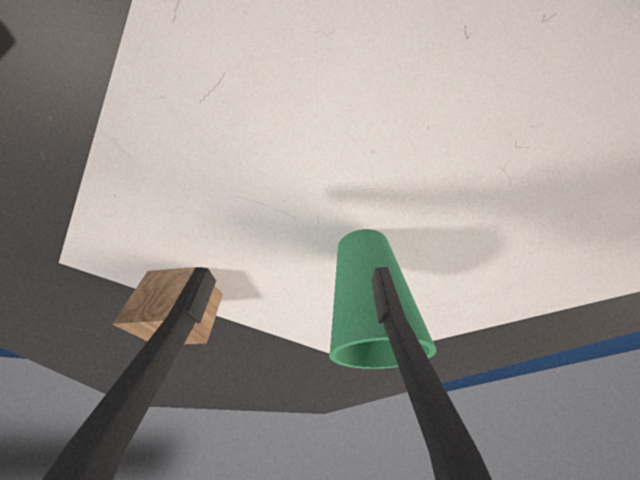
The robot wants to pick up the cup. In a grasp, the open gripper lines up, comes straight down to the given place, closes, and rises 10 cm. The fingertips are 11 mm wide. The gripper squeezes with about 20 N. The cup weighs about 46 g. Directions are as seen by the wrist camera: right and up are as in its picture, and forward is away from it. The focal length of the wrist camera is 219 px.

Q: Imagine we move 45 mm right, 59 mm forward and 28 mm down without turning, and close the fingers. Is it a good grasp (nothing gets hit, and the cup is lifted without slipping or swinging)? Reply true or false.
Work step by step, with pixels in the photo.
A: Open fingertips: (313, 299) and (414, 299)
Their height above the table: 47 mm
Way in: clear.
The fingers overlap it by 39 mm from their tips.
Width at the pads: 55 mm
Once gripped, the pads press on it about 5° from head-on.
Weight: about 46 g
Center of mass: (369, 289), 5 mm horizontally from the middle of where it's gripped
The pads can hold that.
Answer: true

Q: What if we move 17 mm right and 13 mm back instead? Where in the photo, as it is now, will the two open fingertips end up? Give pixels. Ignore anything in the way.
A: (237, 278) and (422, 279)

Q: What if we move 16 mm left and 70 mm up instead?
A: (179, 123) and (339, 122)
